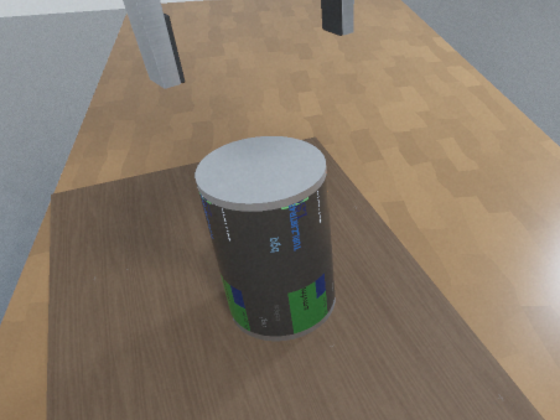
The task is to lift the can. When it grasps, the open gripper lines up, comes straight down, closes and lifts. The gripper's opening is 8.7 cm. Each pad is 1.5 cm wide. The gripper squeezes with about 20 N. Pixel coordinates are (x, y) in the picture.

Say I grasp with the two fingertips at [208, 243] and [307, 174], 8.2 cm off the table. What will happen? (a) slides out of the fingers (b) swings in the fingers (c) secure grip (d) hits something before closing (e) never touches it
c
